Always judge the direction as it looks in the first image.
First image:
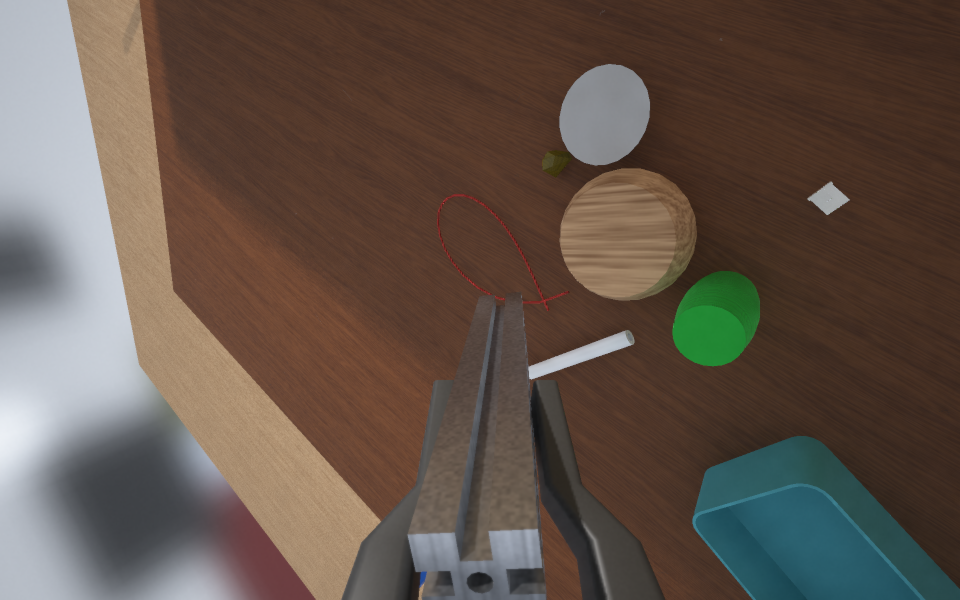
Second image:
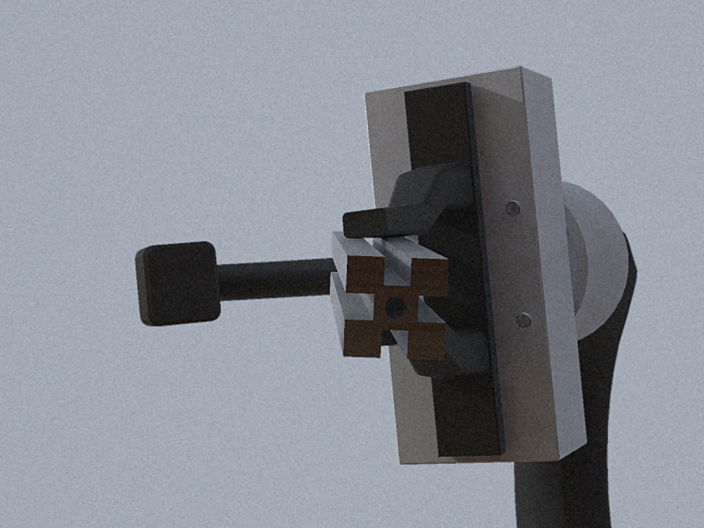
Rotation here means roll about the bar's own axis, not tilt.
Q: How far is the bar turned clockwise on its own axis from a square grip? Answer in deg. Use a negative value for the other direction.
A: -7.6

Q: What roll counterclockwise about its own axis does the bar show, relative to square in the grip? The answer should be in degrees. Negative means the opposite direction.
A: 7.6
